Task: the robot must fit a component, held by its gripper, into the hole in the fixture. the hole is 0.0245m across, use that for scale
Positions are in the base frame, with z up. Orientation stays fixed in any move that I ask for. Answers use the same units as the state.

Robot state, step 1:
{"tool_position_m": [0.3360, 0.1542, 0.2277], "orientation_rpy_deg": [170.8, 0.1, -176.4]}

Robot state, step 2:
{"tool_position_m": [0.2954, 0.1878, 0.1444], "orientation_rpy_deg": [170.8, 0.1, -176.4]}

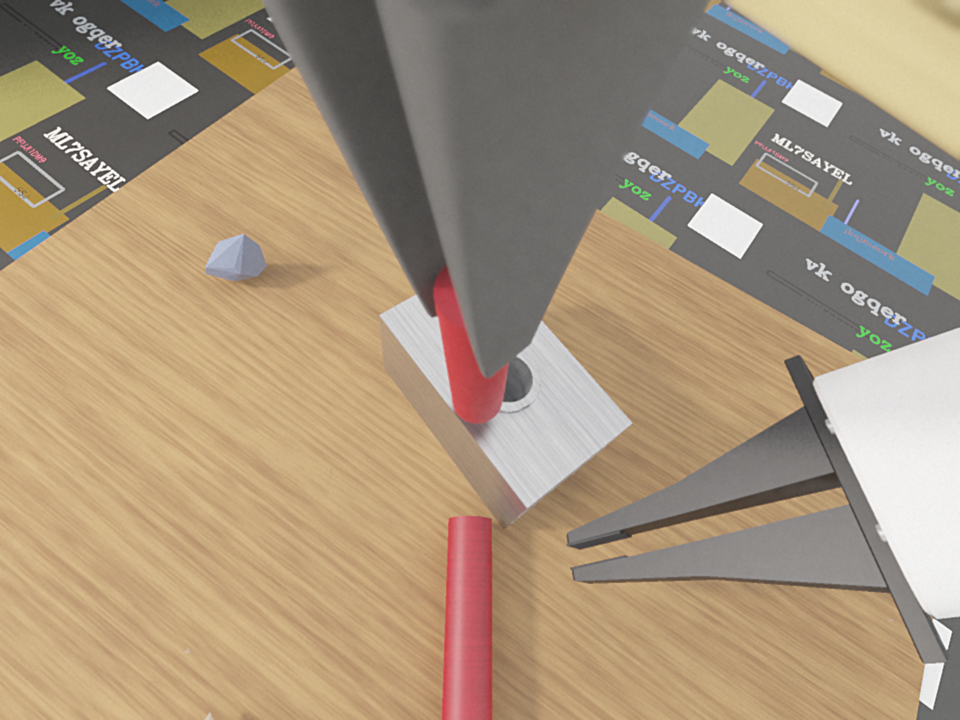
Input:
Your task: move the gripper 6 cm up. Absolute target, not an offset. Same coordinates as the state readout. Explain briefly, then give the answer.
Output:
Now at [0.2954, 0.1878, 0.1444]
Move by [0.0000, 0.0000, 0.0600]
x: 0.2954 + 0.0000 = 0.2954
y: 0.1878 + 0.0000 = 0.1878
z: 0.1444 + 0.0600 = 0.2044
Answer: [0.2954, 0.1878, 0.2044]
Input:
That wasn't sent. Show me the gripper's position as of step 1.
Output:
[0.3360, 0.1542, 0.2277]
